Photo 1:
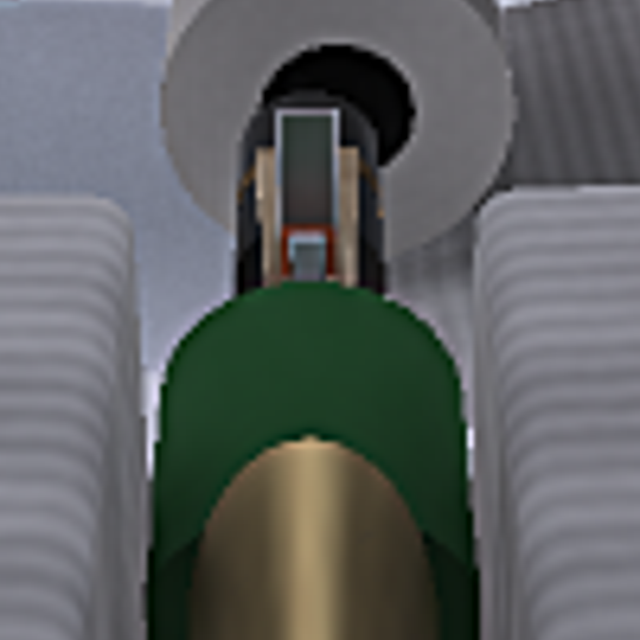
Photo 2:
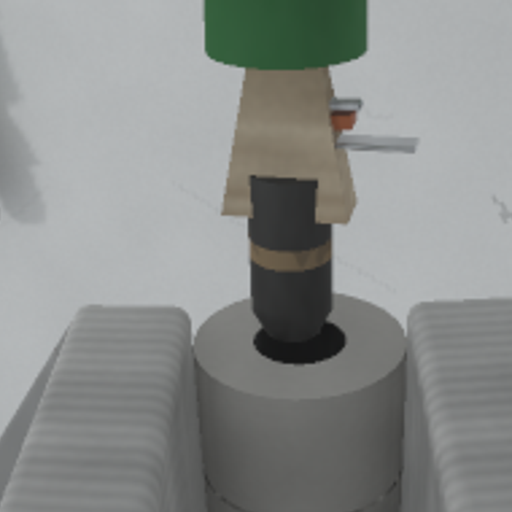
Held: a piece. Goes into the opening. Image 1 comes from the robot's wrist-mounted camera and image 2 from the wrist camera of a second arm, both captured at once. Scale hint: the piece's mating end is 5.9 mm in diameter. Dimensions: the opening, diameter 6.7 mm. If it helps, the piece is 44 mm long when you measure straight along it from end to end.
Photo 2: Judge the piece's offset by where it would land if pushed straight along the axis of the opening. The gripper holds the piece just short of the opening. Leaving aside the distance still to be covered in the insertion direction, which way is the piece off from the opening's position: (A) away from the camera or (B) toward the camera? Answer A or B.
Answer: A
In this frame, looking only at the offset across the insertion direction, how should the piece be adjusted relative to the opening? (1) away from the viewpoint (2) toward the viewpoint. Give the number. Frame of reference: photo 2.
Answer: 2
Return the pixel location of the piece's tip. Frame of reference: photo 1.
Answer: [308, 131]
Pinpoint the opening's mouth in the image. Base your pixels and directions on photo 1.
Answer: [337, 113]
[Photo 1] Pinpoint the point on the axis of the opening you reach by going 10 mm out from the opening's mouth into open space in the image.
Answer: [341, 230]
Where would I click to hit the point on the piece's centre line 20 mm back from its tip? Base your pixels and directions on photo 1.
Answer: [311, 391]
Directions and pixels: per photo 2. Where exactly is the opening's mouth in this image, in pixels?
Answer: [299, 340]
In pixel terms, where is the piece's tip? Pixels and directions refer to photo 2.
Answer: [292, 328]
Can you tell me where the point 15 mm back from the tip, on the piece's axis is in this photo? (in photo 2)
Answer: [288, 135]
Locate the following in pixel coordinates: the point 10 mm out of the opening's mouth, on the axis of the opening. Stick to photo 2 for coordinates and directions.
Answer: [297, 213]
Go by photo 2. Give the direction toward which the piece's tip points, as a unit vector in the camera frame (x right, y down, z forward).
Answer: [0.01, 0.97, 0.23]
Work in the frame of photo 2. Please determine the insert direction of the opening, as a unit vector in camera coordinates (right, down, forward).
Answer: [0.01, 0.97, 0.23]
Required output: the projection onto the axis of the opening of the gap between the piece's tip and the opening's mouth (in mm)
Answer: 0.2
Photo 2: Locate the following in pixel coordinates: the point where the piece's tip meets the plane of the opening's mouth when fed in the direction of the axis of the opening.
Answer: [293, 330]
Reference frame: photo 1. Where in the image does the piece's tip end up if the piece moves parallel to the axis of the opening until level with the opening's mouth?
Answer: [308, 130]
